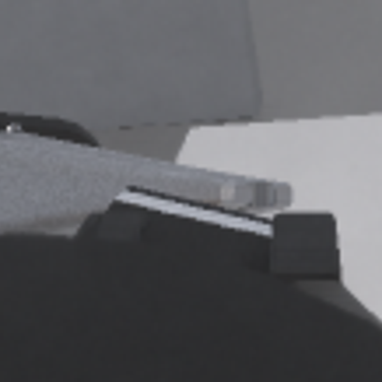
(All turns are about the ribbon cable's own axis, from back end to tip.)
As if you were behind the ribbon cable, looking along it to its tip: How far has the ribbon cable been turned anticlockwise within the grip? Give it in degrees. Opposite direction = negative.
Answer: -13

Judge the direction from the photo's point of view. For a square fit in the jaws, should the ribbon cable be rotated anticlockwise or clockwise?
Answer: Anticlockwise

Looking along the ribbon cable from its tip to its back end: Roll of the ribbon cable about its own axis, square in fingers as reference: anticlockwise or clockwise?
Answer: Anticlockwise

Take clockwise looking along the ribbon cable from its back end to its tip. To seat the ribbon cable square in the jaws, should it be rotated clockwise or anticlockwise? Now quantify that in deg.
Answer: 13° anticlockwise
